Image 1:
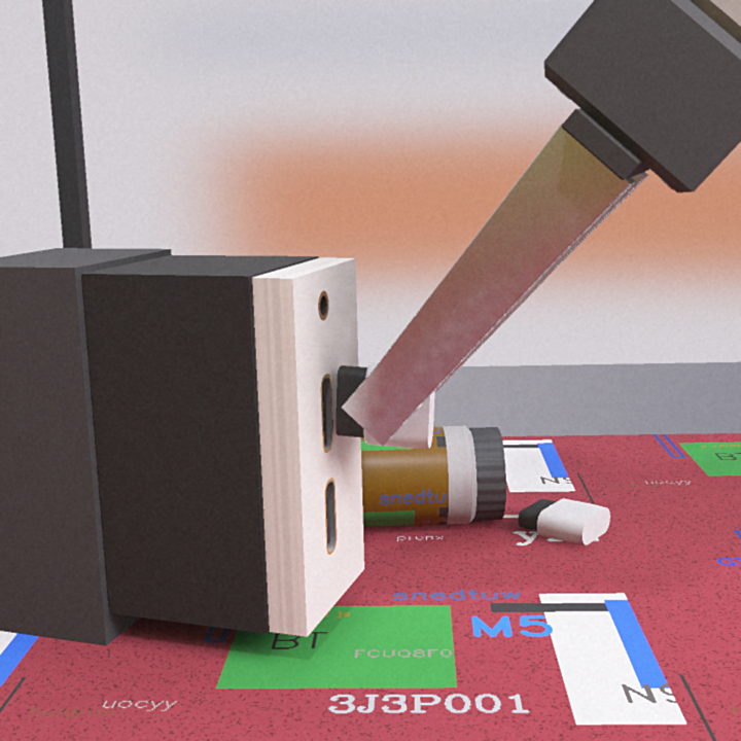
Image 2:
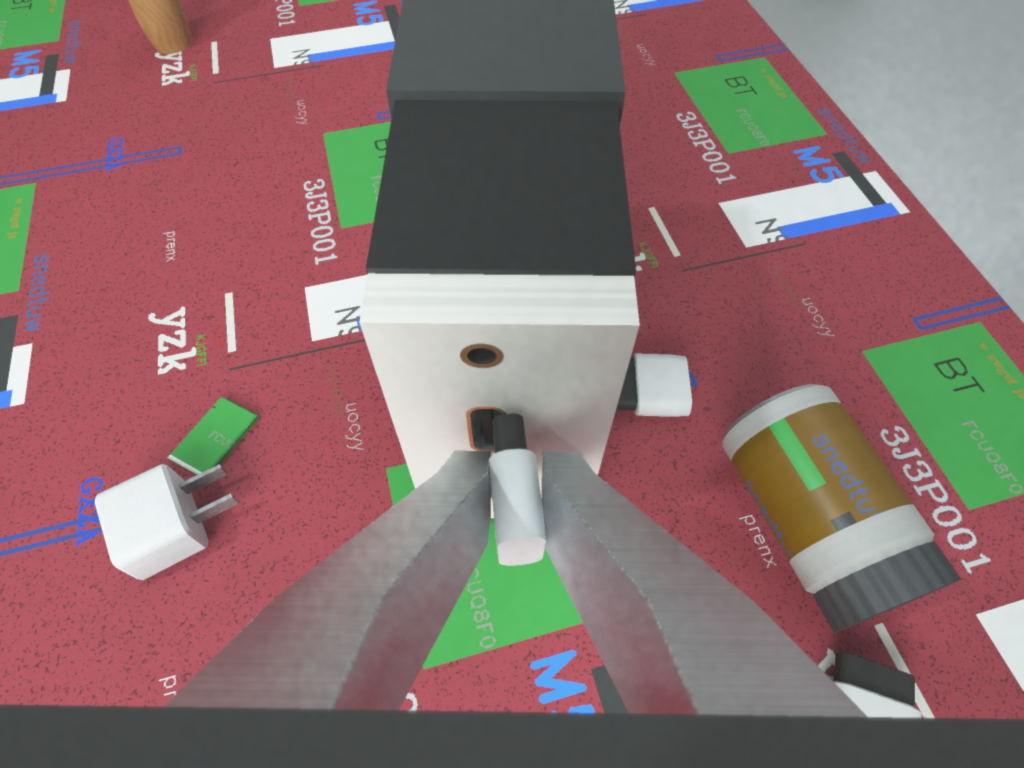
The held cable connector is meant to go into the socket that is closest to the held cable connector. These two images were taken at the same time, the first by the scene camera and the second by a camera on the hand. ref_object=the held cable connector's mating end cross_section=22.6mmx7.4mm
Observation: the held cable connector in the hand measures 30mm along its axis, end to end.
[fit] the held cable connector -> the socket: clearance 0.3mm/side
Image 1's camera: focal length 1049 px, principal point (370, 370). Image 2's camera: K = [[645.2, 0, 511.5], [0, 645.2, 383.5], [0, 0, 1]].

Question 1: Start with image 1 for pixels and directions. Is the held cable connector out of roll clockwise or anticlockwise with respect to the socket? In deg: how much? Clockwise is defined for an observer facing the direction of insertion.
0°
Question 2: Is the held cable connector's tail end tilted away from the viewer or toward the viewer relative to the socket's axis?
Away
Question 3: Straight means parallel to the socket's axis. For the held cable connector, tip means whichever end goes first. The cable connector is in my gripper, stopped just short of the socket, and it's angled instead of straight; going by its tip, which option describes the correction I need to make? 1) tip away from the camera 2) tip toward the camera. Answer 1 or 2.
1
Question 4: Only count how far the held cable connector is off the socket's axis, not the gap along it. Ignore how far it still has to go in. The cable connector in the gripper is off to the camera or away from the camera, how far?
Away from the camera, 4.4 mm.
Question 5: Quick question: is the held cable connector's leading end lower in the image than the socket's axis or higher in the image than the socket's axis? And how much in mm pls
Higher, 4.2 mm
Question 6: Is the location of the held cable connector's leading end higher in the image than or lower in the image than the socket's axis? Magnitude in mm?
Higher, 4.2 mm
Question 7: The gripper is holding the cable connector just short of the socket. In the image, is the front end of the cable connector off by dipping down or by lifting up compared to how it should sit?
up
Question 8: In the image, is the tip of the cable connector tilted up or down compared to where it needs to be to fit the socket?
up
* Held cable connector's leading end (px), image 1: (338, 400)
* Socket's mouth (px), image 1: (327, 413)
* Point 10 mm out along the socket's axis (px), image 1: (357, 415)
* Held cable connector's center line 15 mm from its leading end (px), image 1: (385, 404)
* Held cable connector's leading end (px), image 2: (508, 432)
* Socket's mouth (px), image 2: (487, 430)
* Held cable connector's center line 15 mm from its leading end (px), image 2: (514, 490)
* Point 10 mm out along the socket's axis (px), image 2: (486, 466)
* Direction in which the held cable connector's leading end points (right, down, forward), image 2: [-0.10, -0.88, 0.47]
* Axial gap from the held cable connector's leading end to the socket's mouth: 2.1 mm
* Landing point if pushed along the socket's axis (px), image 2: (508, 425)
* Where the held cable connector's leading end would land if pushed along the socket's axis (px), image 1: (332, 400)
